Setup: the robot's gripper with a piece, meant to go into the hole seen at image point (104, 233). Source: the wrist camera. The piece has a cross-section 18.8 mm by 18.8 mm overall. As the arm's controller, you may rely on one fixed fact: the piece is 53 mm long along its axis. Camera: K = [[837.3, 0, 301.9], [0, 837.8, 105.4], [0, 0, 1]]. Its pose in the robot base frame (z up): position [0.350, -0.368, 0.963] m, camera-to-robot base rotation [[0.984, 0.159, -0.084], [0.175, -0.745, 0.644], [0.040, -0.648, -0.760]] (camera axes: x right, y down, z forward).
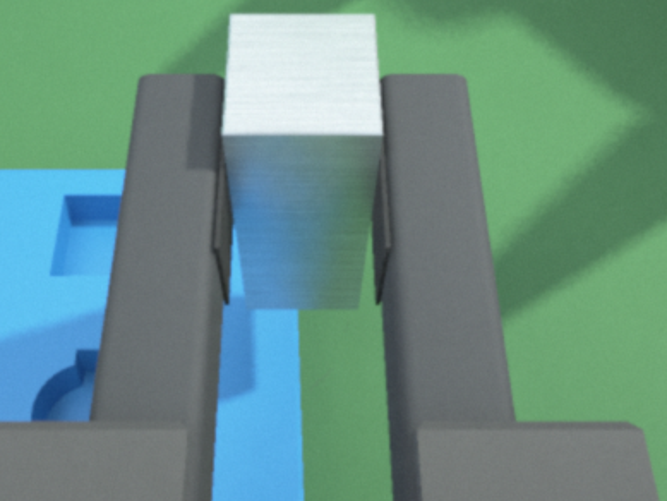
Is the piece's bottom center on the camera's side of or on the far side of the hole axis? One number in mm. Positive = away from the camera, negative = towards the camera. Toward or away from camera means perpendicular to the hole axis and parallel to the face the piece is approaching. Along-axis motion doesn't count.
-24.6
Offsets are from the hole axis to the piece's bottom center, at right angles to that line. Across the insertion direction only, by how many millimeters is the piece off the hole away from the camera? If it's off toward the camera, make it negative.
-24.6 mm
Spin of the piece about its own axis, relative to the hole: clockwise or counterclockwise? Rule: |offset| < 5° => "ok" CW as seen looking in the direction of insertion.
ok
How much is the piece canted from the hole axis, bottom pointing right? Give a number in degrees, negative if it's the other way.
3
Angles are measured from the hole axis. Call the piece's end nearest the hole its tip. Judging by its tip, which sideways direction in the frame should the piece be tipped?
Left
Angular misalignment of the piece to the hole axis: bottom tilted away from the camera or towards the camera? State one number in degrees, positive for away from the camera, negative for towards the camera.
4
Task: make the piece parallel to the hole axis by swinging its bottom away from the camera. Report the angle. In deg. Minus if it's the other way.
-4
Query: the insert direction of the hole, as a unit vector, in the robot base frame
[0.00, 0.00, -1.00]
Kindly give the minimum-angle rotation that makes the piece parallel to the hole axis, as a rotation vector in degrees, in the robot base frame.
[-5, 1, 0]
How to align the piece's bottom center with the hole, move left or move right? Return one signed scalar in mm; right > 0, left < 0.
-36.4
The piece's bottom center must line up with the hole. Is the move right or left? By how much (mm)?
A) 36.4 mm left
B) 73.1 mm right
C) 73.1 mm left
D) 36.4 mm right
A
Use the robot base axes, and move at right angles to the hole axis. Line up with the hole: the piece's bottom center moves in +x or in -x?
-x
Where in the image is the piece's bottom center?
x=302, y=259
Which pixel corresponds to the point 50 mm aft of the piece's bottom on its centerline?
x=302, y=85
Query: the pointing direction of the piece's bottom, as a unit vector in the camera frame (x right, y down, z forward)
[0.00, 0.59, 0.81]
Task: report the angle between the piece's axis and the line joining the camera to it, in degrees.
25°
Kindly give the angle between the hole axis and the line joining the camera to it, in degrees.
33°
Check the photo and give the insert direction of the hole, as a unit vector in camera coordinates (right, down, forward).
[-0.04, 0.65, 0.76]
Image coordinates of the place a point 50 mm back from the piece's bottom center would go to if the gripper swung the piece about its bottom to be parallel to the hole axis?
x=317, y=62
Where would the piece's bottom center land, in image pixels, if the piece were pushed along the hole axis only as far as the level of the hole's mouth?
x=297, y=316
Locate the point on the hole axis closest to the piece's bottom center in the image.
x=88, y=171
